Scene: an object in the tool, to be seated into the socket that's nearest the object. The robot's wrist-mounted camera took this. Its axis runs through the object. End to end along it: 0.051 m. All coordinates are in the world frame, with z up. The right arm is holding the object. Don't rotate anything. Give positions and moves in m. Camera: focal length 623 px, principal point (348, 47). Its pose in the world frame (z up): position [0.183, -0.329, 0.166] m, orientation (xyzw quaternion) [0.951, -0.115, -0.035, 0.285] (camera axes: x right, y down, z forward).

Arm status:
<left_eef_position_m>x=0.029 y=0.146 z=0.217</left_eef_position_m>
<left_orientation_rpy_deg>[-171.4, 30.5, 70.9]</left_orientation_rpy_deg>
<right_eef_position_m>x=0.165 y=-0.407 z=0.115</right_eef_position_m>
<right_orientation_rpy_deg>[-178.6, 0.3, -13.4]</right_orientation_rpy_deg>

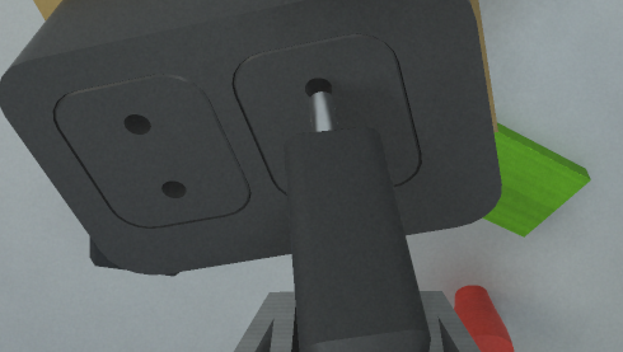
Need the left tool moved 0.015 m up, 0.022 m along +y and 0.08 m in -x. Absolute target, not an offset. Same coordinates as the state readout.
x=-0.051 y=0.168 z=0.232

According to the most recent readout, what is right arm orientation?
[-178.6, 0.3, -13.4]
